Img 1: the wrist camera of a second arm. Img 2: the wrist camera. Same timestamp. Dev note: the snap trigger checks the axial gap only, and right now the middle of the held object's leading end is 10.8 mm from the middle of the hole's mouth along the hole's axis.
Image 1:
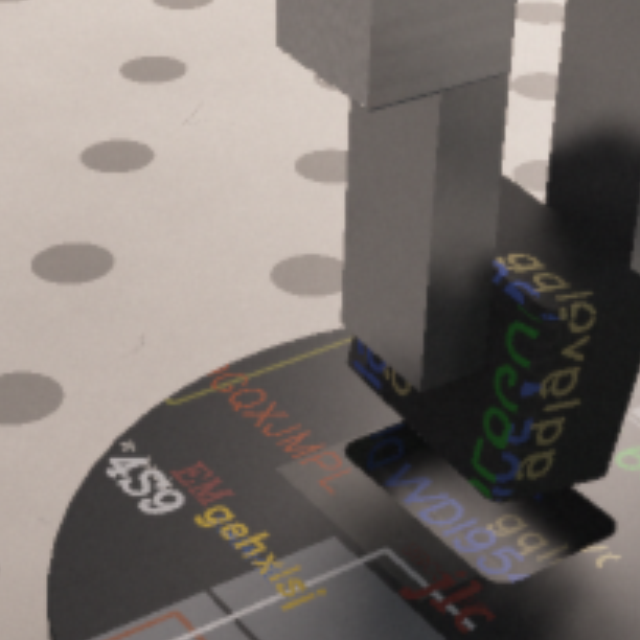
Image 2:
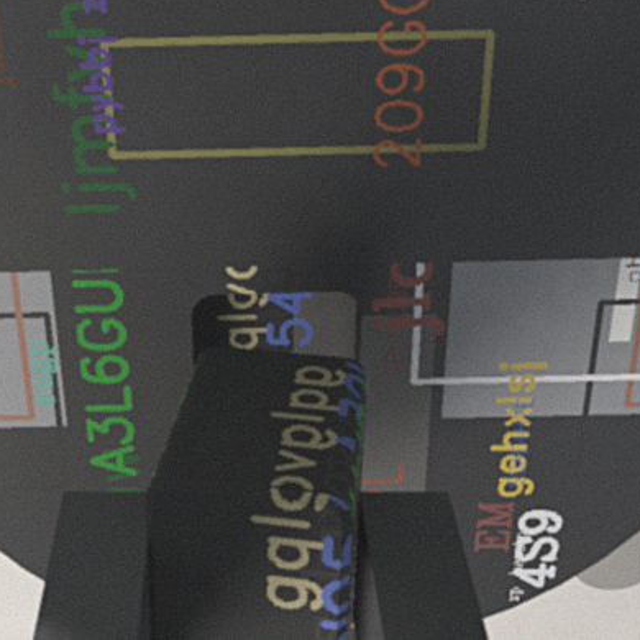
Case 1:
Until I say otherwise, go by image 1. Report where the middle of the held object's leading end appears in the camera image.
(472, 420)
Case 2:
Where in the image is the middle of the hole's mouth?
(476, 487)
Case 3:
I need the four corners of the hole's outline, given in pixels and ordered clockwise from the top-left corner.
(334, 447), (457, 399), (628, 529), (498, 589)
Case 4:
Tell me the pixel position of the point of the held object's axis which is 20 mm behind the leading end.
(504, 303)
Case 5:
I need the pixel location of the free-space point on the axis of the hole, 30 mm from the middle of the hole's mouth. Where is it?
(487, 314)
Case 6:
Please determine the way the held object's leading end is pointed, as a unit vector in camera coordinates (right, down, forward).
[-0.19, 0.87, 0.45]
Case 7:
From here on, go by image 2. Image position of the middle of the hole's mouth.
(277, 409)
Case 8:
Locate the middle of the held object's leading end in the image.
(279, 469)
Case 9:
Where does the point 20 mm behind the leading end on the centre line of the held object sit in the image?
(258, 566)
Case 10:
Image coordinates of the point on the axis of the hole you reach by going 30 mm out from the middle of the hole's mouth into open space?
(286, 559)
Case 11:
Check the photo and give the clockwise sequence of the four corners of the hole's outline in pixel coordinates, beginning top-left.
(190, 295), (362, 291), (355, 512), (200, 515)
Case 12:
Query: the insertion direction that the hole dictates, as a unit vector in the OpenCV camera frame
[0.00, -0.44, 0.90]
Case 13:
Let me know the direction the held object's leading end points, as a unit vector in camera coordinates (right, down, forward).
[0.17, -0.37, 0.91]
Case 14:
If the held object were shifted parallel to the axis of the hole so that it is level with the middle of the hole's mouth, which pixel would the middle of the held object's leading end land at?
(276, 420)
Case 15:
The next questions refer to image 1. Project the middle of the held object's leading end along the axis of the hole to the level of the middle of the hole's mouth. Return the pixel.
(468, 479)
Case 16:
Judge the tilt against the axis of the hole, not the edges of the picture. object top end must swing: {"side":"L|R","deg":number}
{"side":"L","deg":10}
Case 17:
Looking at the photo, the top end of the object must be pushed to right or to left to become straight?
left
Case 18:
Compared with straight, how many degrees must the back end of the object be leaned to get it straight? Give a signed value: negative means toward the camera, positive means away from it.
-3°
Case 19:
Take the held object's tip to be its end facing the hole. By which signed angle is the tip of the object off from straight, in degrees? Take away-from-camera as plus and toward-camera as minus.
-3°
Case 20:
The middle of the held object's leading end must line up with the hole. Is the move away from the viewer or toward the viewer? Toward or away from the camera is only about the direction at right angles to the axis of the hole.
toward
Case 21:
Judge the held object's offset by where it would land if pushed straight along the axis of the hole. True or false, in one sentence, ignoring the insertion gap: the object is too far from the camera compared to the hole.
True, it is too far from the camera.
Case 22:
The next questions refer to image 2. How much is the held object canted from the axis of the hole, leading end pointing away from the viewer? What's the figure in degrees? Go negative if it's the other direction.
+5
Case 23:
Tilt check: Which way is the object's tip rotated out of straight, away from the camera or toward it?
The tip is rotated 5° away from the camera.
